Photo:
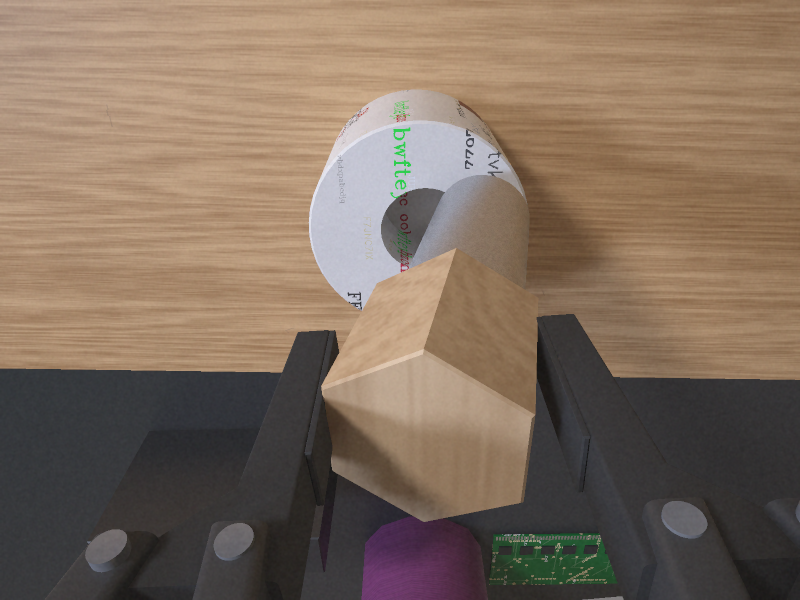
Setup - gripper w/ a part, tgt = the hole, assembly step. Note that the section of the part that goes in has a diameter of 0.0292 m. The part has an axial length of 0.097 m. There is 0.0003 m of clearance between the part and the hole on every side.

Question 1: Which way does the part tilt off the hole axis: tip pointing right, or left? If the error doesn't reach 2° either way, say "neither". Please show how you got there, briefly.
Tip at [482, 220]
50 mm back along its center line: [461, 301]
If it were straight, that would be at [509, 301]
The difference has a component of 47.2 px left
At about 4.31 px/mm, that's 47.2 / 4.31 = 11.0 mm
Its tail end leans asin(11.0 / 50) = 13° that way, so its tip points right
=> right
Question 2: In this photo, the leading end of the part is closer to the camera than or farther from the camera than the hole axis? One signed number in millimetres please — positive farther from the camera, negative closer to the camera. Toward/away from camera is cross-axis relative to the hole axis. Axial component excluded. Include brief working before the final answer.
Tip at [482, 220], hole at [424, 230]
Gap along the axis ≈ 10.9 mm
Pushed straight in, it lands at [477, 207]
Its miss has a component of 10.7 px closer to the camera
Scale that way ≈ 2.79 px/mm
Offset = 10.7 / 2.79 = 3.8 mm
=> -3.8
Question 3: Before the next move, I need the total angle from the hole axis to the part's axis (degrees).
13
